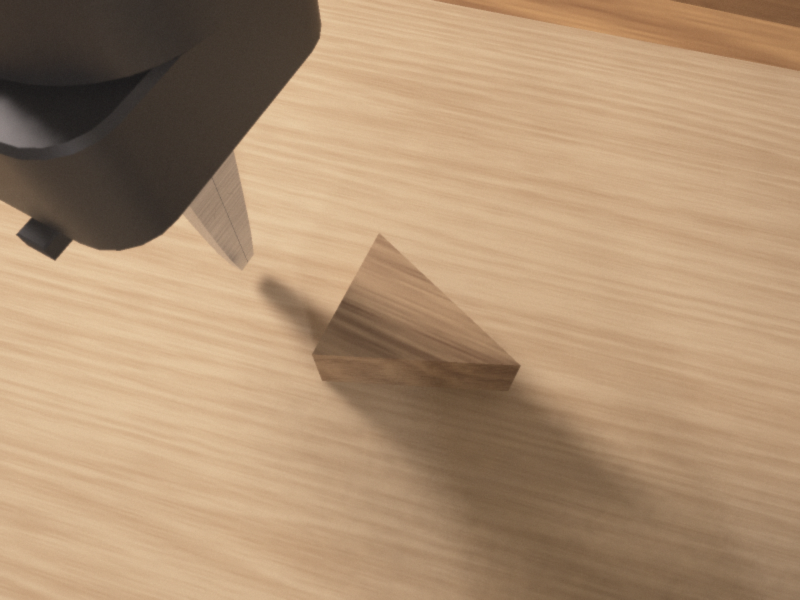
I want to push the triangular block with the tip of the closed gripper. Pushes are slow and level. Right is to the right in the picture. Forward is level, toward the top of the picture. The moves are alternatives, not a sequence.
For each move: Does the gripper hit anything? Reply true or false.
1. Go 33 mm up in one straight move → false
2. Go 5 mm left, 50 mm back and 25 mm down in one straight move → true
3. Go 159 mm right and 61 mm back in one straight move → true
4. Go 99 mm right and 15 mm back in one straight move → true
